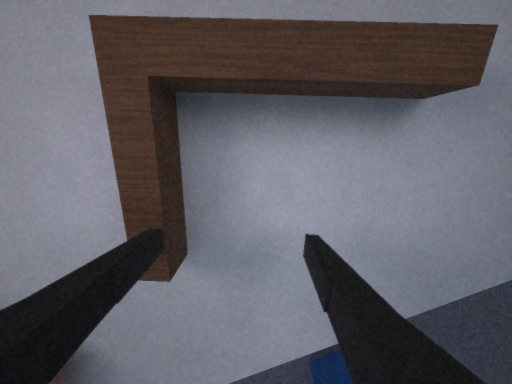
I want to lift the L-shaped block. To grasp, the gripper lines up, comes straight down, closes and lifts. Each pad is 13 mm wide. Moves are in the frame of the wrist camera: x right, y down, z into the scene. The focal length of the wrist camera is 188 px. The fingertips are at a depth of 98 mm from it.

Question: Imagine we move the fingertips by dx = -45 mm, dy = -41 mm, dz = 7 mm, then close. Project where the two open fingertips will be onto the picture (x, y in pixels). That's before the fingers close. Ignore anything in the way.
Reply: (89, 164) and (219, 168)

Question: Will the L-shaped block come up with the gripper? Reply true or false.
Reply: true

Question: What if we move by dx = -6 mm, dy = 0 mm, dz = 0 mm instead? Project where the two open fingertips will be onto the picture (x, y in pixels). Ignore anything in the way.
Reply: (151, 239) and (292, 244)
